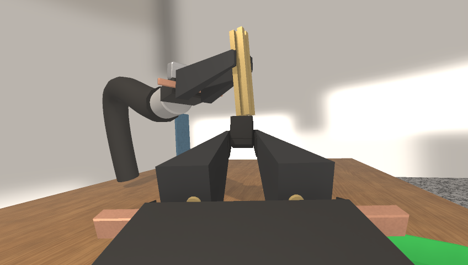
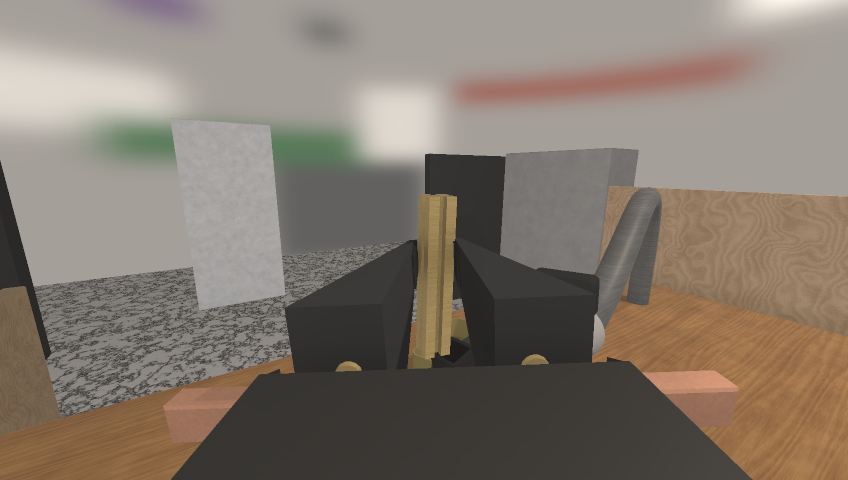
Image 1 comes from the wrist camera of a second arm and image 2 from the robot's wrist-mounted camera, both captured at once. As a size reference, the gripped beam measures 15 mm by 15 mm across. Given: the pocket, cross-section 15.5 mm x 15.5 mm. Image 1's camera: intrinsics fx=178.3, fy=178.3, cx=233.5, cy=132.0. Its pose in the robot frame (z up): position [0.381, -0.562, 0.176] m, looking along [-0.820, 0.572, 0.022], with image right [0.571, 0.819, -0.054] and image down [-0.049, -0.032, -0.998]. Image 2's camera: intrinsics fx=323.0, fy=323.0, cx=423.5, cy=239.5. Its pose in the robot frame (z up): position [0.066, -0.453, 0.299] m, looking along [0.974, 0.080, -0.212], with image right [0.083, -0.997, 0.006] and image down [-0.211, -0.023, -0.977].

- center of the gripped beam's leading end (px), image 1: (245, 115)
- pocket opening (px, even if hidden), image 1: (242, 119)
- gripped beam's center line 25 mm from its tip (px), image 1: (243, 91)
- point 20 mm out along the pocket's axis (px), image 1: (242, 100)
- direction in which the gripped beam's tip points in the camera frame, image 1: [0.08, 1.00, -0.03]
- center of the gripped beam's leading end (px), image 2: (432, 349)
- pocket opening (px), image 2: (452, 350)
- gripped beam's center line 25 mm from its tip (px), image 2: (433, 310)
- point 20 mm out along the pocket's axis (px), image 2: (447, 322)
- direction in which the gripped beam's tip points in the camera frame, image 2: [-0.02, 0.97, 0.24]
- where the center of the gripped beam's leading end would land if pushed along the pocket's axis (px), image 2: (434, 360)
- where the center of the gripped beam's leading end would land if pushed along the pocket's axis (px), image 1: (245, 122)

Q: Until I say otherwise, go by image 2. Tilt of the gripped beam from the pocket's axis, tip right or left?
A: left

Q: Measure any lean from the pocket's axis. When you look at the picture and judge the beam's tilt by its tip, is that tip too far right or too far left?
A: The tip is too far left.

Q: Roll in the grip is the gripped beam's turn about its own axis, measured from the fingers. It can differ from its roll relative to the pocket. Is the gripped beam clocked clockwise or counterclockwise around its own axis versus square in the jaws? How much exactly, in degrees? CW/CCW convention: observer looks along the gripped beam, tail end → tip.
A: counterclockwise, 22°

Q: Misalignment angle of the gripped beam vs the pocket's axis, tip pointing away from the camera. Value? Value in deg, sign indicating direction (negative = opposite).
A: -4

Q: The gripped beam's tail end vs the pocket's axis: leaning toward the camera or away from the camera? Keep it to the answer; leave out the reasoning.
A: away

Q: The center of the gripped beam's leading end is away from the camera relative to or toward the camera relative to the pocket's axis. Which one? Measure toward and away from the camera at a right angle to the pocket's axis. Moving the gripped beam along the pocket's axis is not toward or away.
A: toward

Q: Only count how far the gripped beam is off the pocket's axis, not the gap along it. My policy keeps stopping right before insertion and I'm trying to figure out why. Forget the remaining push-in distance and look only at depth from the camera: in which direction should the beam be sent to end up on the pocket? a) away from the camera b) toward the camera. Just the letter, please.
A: a

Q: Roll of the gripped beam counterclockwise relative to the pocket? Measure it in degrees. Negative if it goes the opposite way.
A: -22
